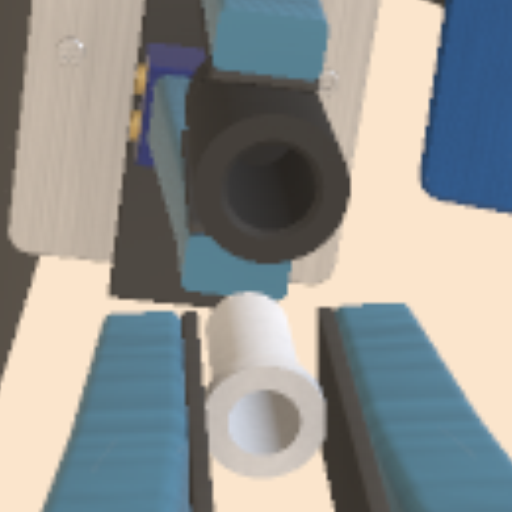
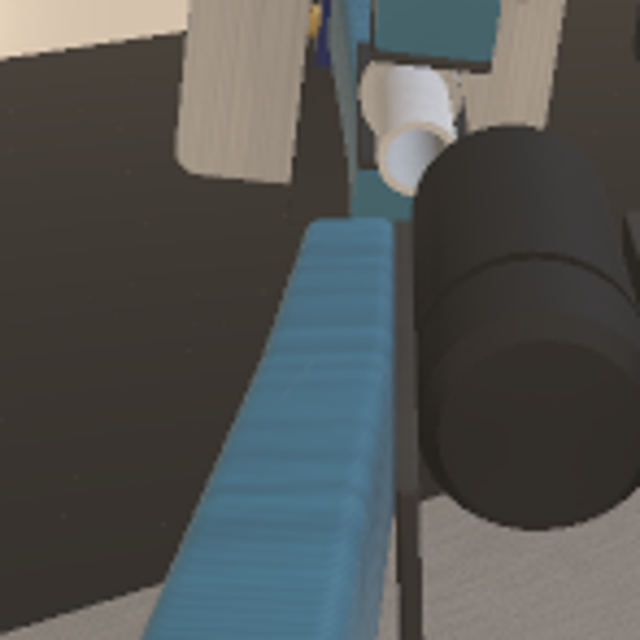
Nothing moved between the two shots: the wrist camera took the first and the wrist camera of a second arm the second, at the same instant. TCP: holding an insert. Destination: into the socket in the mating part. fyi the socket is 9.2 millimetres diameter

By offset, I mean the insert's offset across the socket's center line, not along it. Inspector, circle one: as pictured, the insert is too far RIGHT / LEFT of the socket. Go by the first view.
Left
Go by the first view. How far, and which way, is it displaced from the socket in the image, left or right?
5.0 mm left
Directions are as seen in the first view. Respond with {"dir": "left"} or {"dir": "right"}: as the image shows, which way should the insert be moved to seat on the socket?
{"dir": "right"}
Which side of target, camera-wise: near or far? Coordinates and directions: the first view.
Far.
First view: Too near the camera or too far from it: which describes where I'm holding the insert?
Too far from it.
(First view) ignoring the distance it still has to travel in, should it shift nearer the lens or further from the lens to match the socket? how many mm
nearer the lens, 5.9 mm
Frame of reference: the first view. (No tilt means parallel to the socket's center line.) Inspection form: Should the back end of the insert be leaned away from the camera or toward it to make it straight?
The back end should be leaned 2° toward the camera.
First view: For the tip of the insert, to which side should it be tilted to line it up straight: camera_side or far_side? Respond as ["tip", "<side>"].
["tip", "far_side"]
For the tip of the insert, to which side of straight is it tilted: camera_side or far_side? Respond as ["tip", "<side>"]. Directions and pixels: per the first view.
["tip", "camera_side"]
